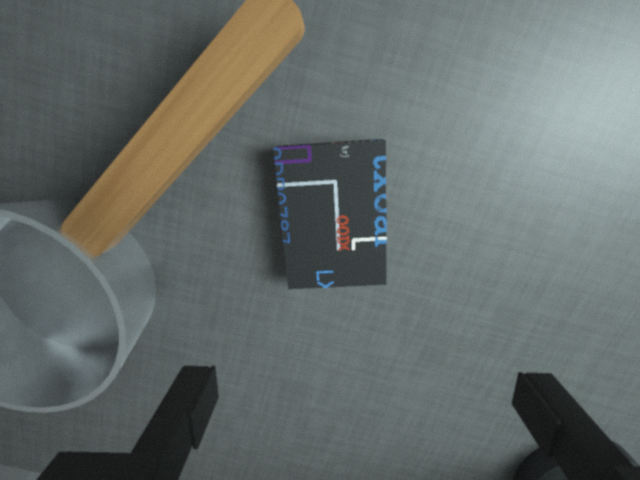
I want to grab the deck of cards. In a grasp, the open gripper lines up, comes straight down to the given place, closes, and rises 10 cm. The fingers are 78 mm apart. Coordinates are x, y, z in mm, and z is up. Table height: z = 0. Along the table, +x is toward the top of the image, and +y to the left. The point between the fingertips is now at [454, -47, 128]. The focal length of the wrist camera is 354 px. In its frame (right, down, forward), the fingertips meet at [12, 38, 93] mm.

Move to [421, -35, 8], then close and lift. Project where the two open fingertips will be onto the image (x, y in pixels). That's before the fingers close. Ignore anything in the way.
[261, 289] and [388, 291]

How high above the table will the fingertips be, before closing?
8 mm

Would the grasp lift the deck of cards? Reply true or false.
false

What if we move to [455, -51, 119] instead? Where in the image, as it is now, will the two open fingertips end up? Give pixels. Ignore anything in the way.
[242, 357] and [516, 363]

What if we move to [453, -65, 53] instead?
[303, 272] and [471, 275]

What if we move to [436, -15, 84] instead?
[176, 341] and [371, 344]

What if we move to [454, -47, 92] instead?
[247, 312] and [464, 315]
